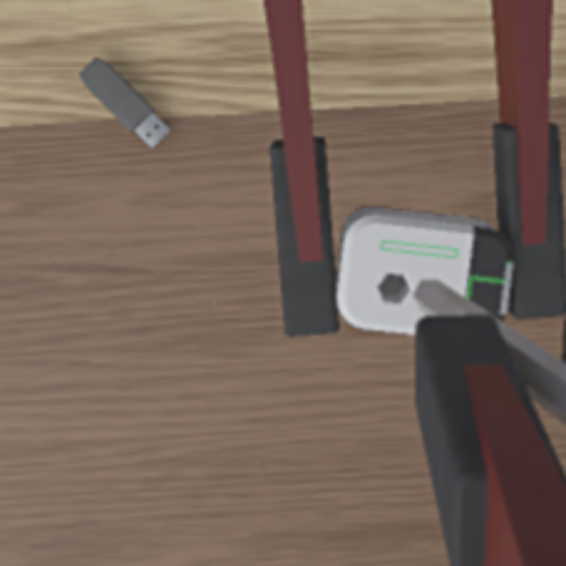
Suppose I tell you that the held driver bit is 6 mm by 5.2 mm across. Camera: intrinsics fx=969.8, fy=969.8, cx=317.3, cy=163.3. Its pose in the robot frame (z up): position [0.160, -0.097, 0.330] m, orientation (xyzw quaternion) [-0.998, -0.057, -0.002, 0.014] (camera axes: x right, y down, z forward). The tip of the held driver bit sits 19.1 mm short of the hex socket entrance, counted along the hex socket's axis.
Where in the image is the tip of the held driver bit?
[428, 294]

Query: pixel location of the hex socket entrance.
[394, 288]

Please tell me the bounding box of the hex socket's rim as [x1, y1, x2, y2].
[378, 273, 410, 303]

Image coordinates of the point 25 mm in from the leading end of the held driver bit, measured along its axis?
[483, 334]

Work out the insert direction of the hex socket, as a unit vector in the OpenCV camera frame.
[-0.01, -0.08, 1.00]

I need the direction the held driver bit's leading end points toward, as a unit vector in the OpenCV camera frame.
[-0.21, -0.10, 0.97]

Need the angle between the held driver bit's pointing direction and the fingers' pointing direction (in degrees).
15°

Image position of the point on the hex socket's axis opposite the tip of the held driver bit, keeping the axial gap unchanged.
[405, 311]

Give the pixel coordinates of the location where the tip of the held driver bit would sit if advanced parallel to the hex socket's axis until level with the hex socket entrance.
[415, 272]

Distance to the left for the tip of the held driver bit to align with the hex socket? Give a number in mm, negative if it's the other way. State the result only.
+3.9

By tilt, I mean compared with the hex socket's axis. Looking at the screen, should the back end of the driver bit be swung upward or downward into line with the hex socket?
upward

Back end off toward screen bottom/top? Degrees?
Toward screen bottom, 2°

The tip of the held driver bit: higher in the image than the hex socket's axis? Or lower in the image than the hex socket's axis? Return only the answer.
Higher

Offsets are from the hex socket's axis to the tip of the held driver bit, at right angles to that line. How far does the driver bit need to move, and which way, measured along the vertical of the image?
3.0 mm toward the bottom

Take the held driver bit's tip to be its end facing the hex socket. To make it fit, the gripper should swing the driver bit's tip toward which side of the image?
Right

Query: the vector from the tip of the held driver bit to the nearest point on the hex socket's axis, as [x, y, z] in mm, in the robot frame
[-3.5, -3.4, -0.3]

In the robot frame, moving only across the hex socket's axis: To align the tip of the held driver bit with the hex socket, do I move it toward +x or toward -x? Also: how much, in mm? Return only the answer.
-x, 3.5 mm

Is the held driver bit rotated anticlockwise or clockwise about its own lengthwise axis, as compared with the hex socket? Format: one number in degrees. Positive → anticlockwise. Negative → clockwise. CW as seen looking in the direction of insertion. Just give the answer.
+8

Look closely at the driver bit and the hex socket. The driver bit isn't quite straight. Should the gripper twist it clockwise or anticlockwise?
clockwise

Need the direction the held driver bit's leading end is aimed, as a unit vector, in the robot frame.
[-0.22, 0.11, -0.97]

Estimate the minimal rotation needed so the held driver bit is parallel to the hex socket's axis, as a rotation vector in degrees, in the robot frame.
[0, -11, -1]

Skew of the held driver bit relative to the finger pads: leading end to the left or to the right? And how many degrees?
Left, 12°

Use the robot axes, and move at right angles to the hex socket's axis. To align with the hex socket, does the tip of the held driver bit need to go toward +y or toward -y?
-y
